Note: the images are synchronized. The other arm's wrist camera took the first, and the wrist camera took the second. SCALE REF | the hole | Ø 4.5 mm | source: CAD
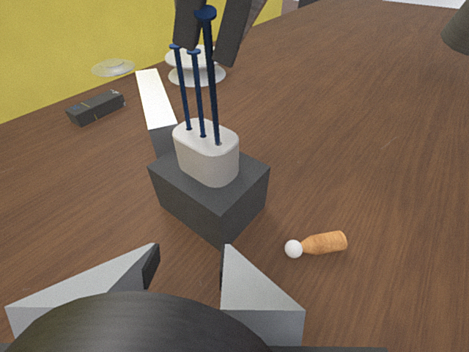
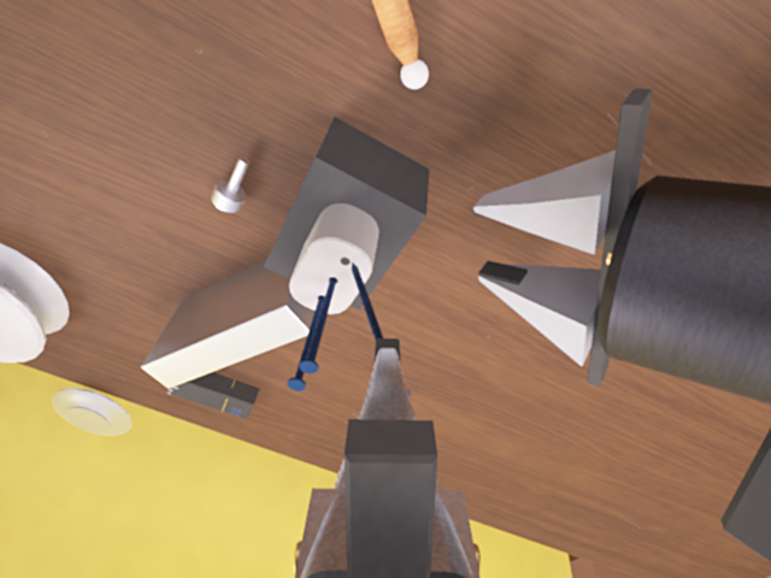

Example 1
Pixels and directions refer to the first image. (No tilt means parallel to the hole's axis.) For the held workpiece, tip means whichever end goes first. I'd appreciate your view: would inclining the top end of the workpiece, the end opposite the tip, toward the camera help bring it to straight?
No
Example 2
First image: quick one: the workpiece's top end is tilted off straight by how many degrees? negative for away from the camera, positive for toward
+20°
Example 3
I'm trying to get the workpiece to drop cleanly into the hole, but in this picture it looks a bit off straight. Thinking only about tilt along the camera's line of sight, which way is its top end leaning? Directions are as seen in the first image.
Toward the camera
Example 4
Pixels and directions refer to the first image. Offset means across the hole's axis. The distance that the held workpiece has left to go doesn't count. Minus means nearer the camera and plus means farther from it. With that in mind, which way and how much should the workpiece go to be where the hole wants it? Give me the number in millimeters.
+3 mm
